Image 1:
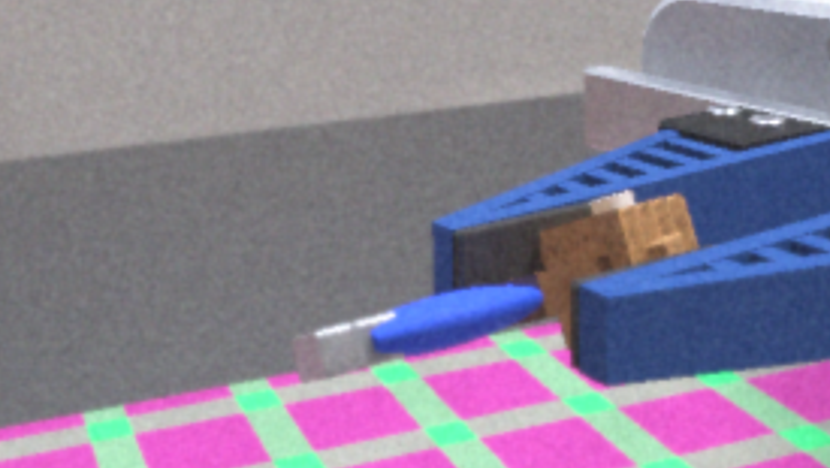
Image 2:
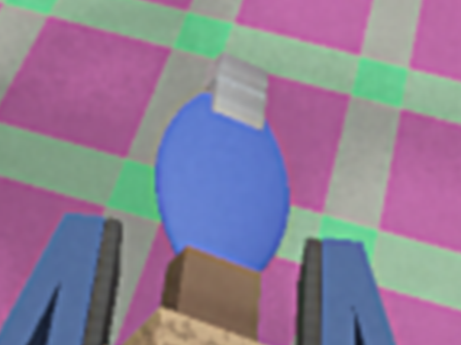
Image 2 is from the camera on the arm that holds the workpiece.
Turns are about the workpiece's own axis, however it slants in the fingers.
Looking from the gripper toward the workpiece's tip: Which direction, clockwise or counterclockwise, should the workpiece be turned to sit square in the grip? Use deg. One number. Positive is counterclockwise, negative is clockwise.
25

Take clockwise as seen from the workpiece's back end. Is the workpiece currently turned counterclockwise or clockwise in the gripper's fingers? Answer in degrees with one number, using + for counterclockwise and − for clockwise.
-25
